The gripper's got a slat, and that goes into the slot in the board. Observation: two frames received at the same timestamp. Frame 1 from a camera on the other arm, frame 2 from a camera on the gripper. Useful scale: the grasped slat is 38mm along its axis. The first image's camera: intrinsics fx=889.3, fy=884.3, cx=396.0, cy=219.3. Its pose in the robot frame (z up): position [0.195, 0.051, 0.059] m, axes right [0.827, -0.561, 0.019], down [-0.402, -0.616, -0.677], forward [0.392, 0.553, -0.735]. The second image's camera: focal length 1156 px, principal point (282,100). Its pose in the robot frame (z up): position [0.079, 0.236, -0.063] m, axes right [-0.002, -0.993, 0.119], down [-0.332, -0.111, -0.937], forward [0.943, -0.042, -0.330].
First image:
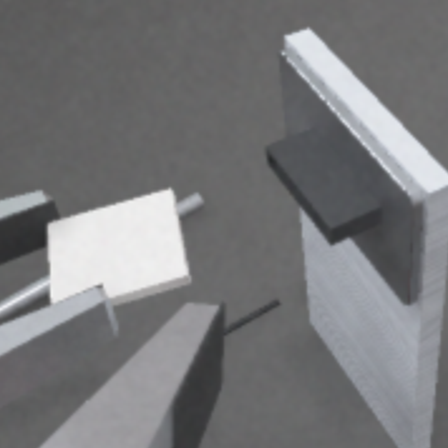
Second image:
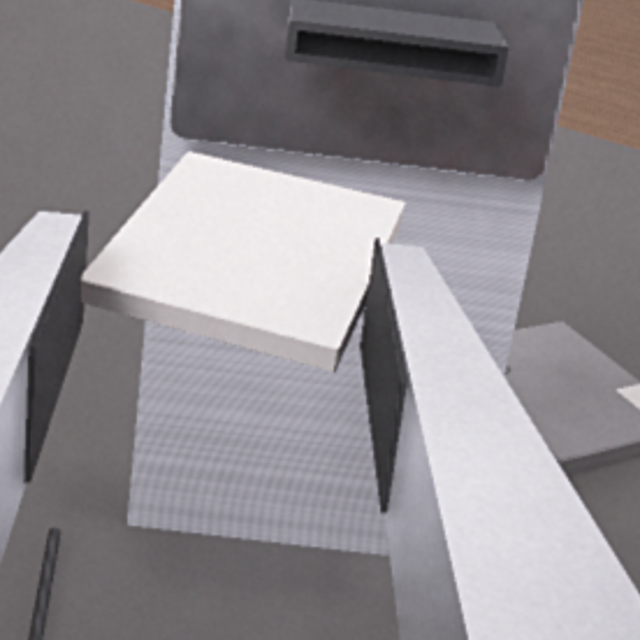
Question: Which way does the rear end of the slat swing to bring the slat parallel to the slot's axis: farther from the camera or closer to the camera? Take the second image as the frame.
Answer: Closer
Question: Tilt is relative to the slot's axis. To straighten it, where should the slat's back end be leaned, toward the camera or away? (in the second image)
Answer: It should be leaned toward the camera.
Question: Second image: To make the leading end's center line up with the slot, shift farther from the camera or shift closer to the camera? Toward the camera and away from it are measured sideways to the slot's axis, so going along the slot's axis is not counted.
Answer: Closer
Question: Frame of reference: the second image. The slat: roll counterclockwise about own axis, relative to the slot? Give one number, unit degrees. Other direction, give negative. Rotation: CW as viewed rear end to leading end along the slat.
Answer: 1.1
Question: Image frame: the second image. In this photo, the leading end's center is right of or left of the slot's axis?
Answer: Left
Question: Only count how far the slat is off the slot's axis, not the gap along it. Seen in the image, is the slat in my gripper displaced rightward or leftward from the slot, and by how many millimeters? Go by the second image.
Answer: Leftward, 19 mm
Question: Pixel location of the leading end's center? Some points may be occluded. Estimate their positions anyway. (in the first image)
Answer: (180,234)
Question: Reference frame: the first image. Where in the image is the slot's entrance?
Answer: (297,194)
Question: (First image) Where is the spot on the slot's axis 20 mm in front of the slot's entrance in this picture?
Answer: (232,221)
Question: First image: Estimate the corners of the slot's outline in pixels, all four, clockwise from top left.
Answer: (267,152), (327,229), (328,239), (269,163)
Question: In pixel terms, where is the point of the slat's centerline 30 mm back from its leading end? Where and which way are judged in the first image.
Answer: (78,263)
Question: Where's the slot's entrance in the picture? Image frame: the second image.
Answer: (396,53)
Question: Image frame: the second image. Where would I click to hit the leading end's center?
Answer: (293,186)
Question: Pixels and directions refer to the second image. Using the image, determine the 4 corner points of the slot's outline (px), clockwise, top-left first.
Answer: (297,29), (498,54), (494,77), (294,53)
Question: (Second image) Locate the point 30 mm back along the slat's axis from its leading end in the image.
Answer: (224,292)
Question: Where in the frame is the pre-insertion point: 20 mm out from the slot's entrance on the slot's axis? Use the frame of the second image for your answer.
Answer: (404,90)
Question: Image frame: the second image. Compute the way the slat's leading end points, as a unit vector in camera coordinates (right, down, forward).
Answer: [0.31, -0.40, 0.86]
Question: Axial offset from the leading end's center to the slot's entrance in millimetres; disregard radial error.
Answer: 31 mm
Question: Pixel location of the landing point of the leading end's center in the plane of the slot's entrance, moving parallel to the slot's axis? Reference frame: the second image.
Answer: (296,118)
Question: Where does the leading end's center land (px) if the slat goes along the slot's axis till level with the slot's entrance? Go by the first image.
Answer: (275,195)
